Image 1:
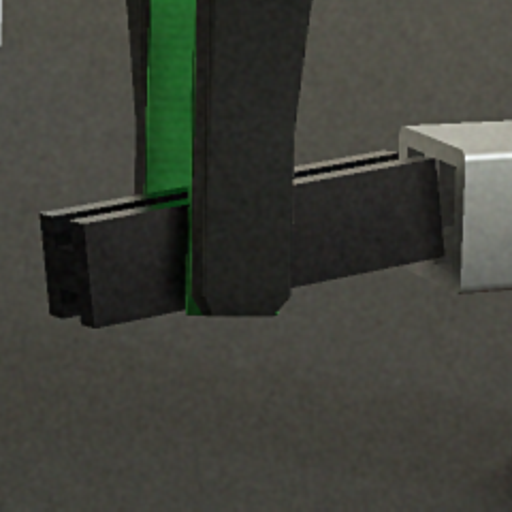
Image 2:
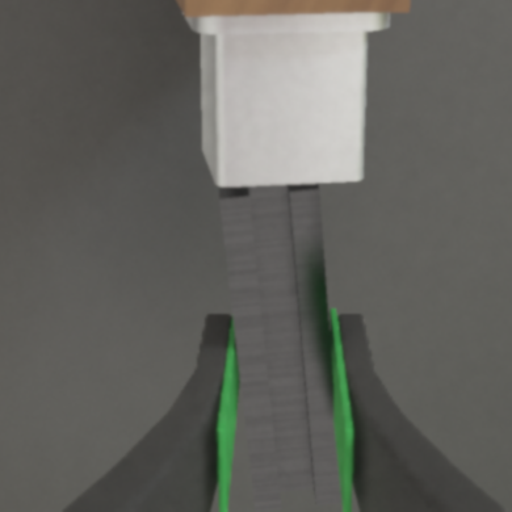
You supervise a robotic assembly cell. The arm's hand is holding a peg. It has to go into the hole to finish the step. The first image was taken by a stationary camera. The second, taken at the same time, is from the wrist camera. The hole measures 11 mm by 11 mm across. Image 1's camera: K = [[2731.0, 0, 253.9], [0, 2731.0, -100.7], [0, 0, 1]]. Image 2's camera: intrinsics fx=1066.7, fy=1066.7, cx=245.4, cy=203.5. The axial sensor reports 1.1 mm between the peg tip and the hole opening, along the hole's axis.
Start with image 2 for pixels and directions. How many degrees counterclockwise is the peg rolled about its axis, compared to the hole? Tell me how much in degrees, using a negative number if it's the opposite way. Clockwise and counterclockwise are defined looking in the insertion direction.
6

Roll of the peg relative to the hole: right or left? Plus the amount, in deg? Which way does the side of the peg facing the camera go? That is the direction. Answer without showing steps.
Left, 6°

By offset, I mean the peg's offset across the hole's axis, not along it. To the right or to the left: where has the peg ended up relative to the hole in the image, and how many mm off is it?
To the left, 1.3 mm

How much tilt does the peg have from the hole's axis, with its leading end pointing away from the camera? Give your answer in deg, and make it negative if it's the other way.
-6

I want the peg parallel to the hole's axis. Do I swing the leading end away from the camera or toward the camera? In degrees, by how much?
Away, 6°

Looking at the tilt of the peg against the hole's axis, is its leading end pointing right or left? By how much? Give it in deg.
Left, 5°

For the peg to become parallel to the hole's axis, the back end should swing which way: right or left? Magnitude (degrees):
Left, 5°
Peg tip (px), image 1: (413, 202)
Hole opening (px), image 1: (429, 208)
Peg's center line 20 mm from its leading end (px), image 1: (245, 235)
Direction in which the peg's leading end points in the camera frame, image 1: [0.87, -0.11, 0.48]
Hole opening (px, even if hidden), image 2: (278, 163)
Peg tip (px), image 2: (266, 174)
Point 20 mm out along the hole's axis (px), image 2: (277, 336)
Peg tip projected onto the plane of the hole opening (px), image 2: (266, 164)
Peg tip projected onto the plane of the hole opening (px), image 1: (423, 202)

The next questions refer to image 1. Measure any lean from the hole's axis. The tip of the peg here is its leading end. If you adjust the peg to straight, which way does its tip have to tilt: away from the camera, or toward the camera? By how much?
Toward the camera, 5 degrees

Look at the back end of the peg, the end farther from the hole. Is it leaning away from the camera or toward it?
Toward it
